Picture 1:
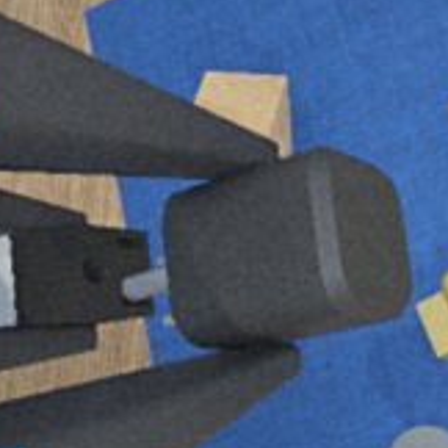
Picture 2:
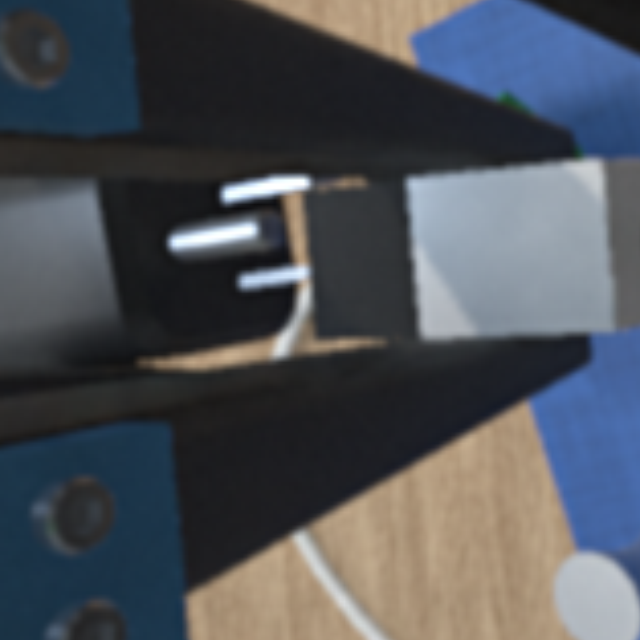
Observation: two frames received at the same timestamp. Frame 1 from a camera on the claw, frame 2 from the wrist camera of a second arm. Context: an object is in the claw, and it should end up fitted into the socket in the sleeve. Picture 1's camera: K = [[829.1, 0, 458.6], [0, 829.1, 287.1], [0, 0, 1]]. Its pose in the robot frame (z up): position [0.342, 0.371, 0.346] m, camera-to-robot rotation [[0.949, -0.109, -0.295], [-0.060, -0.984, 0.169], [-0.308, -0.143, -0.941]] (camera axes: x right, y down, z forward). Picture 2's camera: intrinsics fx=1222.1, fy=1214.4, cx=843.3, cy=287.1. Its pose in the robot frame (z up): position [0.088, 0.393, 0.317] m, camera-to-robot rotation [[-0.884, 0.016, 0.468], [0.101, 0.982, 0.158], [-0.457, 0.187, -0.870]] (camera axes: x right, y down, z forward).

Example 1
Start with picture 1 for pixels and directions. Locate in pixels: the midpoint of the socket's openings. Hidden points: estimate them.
(115, 271)

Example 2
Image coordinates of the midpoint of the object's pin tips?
(151, 291)

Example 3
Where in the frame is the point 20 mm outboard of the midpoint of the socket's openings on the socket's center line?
(190, 257)

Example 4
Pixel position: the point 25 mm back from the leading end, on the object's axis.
(247, 265)

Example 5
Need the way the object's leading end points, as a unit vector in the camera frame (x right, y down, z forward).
[-0.90, 0.20, 0.39]

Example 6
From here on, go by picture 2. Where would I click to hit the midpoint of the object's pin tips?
(306, 225)

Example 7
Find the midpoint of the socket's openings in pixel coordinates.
(372, 261)

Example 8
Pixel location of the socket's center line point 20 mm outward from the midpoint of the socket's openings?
(264, 269)

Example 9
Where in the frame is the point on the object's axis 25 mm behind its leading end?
(175, 247)

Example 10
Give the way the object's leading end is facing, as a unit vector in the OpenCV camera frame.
[0.92, -0.11, -0.37]

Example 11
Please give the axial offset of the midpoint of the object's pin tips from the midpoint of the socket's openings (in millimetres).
10

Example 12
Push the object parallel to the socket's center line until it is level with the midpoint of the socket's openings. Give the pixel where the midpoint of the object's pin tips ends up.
(362, 220)

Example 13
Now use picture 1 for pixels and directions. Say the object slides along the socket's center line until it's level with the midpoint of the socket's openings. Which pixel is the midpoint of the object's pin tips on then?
(114, 297)

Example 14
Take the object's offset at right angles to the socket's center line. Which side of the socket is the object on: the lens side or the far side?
the lens side

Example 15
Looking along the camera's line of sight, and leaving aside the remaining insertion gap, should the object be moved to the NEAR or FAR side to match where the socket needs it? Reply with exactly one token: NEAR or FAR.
FAR

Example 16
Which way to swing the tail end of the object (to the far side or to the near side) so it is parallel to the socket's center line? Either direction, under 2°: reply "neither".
neither

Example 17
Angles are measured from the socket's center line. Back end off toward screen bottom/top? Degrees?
Toward screen top, 4°

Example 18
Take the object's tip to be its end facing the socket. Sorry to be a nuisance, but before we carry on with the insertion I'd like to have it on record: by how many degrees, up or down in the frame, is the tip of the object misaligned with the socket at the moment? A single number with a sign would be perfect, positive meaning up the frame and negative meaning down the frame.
-4°

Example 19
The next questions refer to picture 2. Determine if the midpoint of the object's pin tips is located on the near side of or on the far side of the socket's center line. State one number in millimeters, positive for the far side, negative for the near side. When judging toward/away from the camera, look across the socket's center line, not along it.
-1
